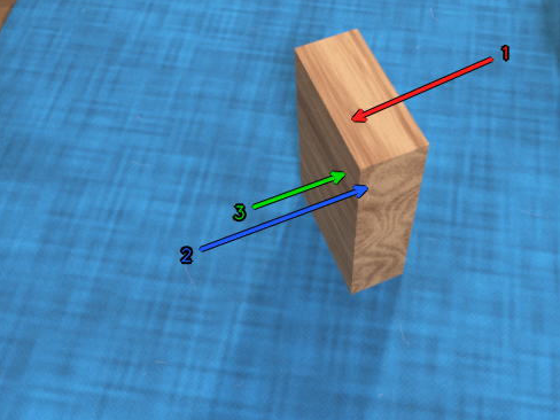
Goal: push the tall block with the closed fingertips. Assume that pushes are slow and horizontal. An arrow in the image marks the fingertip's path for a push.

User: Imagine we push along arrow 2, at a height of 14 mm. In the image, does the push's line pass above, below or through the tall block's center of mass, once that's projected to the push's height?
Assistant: Above it

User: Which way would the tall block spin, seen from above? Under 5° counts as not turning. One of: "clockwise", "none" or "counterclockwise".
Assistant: clockwise
